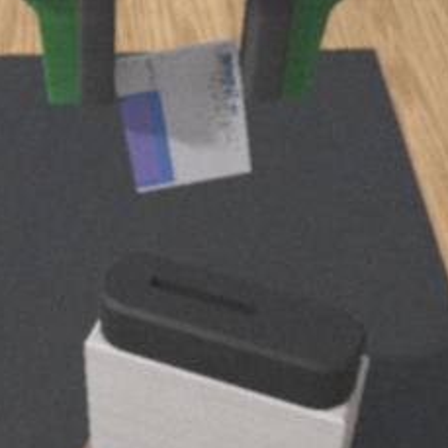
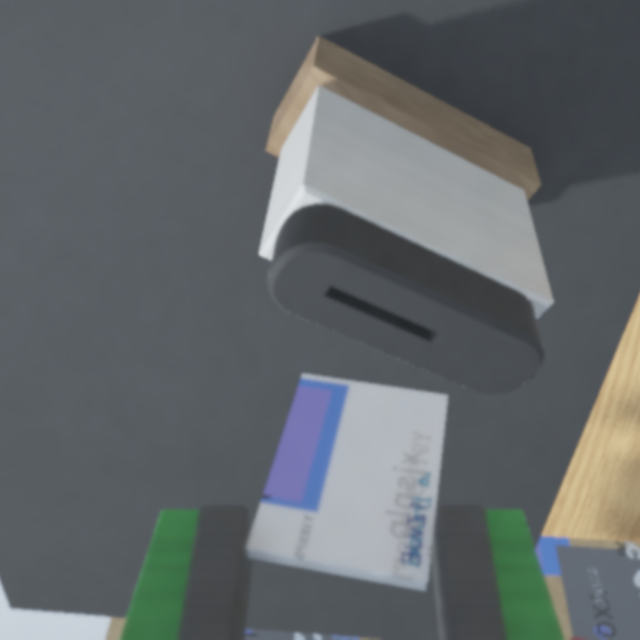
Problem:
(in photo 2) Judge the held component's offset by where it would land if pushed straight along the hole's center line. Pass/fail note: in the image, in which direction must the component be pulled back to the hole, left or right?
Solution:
Right

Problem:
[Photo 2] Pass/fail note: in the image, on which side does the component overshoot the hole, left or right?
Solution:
Left

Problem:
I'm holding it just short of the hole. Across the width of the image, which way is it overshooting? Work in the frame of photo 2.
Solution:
To the left.

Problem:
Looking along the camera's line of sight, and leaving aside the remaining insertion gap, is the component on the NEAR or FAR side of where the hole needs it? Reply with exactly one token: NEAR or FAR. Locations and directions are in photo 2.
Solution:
NEAR

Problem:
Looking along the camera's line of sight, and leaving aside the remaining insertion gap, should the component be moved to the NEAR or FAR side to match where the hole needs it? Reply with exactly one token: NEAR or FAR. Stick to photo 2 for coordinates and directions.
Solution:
FAR

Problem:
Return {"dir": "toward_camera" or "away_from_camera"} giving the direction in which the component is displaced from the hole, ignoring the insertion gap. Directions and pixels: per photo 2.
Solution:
{"dir": "toward_camera"}

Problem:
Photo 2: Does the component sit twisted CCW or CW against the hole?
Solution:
It sits twisted 28° CCW.

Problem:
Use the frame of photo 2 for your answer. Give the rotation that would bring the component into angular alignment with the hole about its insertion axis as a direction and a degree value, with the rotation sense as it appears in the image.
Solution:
clockwise 28 deg

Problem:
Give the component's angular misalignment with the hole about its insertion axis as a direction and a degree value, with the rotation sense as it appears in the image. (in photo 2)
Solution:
anticlockwise 28 deg

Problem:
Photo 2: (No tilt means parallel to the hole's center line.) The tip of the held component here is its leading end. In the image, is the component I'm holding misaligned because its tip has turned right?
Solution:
Yes

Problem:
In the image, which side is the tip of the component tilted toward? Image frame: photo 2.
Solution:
Right

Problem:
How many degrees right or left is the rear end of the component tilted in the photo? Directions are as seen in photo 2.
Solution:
8° left.
